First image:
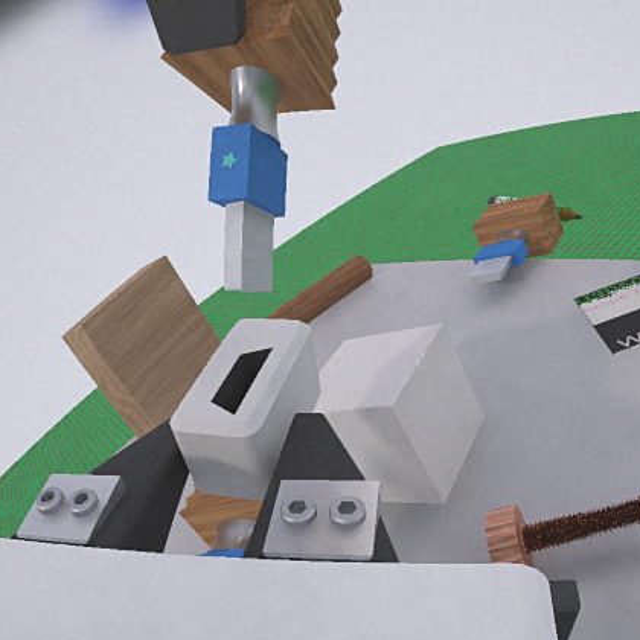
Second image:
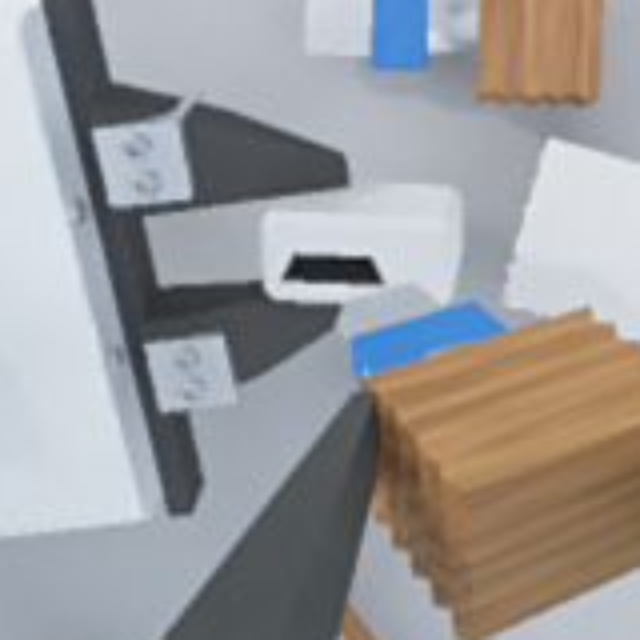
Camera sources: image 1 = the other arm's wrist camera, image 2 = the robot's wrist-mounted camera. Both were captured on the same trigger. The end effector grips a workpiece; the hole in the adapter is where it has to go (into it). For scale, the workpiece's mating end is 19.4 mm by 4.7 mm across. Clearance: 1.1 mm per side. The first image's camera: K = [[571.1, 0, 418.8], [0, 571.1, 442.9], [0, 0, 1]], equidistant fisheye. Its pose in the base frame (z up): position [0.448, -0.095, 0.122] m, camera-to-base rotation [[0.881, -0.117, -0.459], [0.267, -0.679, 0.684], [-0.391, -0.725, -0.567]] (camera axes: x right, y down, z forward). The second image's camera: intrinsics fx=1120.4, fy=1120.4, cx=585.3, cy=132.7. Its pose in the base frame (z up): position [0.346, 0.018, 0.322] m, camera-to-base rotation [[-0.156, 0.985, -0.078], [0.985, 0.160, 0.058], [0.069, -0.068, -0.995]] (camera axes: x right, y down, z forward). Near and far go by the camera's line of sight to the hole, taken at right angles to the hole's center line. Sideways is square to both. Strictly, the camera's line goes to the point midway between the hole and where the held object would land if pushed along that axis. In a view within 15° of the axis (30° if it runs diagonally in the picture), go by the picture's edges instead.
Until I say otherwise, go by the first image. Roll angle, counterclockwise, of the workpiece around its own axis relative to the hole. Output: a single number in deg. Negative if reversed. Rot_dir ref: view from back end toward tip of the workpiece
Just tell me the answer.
5

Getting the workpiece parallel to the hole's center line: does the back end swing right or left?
Left

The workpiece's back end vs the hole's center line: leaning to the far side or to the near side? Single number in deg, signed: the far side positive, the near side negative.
29

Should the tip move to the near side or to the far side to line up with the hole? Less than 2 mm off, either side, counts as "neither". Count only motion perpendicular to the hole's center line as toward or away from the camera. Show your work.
The first image: tip at [247, 290], hole at [240, 377]
The second image: tip at [379, 301], hole at [333, 269]
Let g be the gap along the axis, d the offset away from the first image's camera, and s the offset to the right in the first image
s ≈ 5.8 mm
In the first image it looks 17.5 mm out along the axis: 0.82 g + 0.58 d - 0.02 s = 17.5
In the second image it looks 1.9 mm out along the axis: 0.47 g - 0.71 d + 0.52 s = 1.9
Solving: g = 13.9 mm, d = 10.8 mm
So: Near side
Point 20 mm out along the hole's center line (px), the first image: [219, 295]
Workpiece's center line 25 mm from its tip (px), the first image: [251, 176]
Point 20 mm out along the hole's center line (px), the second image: [311, 314]
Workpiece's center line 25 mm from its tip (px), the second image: [431, 354]
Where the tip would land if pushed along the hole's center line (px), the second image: [391, 270]
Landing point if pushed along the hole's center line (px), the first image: [259, 344]

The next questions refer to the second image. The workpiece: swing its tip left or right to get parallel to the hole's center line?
Right
